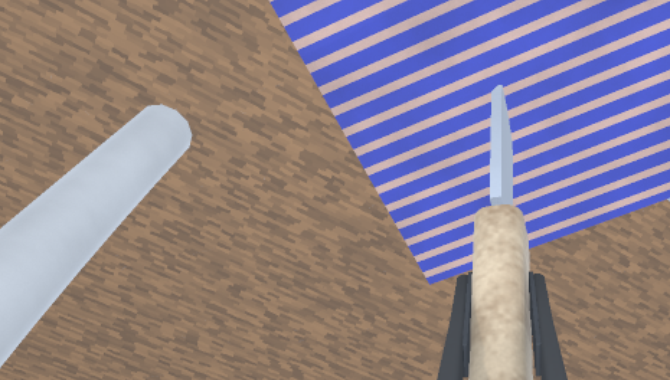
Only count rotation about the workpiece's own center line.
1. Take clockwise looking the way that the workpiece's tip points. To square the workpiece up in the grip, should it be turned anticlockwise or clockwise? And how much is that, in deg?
clockwise, 9°
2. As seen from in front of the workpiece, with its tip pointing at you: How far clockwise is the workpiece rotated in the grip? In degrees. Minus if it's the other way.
+9
